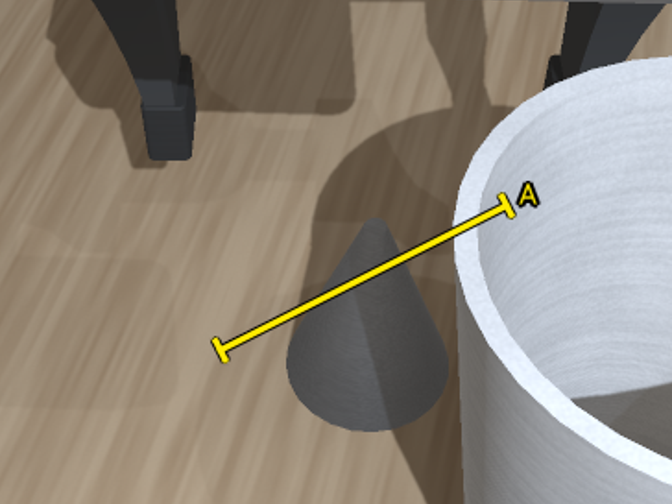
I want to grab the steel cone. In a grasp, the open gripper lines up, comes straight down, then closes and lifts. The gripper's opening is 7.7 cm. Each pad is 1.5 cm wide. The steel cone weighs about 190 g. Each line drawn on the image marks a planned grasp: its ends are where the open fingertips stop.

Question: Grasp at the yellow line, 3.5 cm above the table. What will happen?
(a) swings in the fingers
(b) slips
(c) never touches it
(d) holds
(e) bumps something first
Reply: d
